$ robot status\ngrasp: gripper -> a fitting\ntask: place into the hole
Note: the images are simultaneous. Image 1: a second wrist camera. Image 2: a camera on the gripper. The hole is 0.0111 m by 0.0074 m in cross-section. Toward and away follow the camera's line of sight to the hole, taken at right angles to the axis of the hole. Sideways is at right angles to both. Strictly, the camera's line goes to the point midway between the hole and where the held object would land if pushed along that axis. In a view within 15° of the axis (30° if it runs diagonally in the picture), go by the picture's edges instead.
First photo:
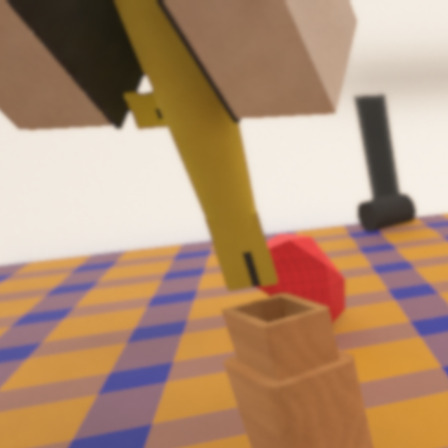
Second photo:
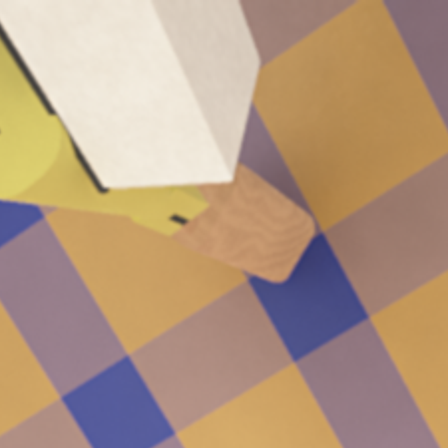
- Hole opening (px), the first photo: (274, 308)
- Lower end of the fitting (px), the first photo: (251, 280)
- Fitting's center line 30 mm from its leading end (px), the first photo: (180, 47)
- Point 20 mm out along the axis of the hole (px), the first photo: (233, 160)
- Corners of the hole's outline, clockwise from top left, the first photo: (233, 308), (280, 296), (316, 308), (268, 322)
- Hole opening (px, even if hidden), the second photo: (140, 159)
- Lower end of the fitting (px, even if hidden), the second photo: (167, 185)
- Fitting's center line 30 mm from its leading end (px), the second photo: (22, 111)
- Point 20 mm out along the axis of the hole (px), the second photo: (46, 107)
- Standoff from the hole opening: 3.1 mm
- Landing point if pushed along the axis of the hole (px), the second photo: (178, 191)
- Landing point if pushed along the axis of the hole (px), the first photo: (257, 300)
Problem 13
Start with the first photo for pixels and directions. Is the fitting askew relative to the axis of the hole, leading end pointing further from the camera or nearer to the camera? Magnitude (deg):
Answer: Nearer, 2°
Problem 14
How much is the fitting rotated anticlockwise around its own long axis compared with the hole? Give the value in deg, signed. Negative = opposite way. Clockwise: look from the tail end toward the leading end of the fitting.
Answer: -21
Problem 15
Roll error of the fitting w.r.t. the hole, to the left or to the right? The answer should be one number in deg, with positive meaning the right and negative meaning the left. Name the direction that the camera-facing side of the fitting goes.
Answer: -21
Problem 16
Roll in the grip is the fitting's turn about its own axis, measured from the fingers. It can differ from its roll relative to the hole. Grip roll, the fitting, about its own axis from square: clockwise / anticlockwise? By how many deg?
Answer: Anticlockwise, 31°
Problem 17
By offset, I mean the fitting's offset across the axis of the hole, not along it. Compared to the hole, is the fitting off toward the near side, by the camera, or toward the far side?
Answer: Toward the far side, 6.1 mm.
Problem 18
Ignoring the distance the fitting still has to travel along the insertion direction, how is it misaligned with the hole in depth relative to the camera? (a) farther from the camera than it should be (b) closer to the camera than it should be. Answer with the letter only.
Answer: a
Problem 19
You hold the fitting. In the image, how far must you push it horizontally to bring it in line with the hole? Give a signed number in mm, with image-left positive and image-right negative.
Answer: -2.0 mm
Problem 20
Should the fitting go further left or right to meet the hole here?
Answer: right
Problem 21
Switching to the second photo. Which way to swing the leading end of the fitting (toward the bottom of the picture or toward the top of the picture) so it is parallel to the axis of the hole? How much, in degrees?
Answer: 0°
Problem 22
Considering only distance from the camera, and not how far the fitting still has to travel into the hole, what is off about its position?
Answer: It is too close to the camera
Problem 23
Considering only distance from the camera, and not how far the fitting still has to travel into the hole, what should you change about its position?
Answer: Move it farther from the camera
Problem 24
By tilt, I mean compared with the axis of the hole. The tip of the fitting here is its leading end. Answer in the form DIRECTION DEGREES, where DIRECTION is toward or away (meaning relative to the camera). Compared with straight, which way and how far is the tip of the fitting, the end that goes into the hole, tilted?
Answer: away 2
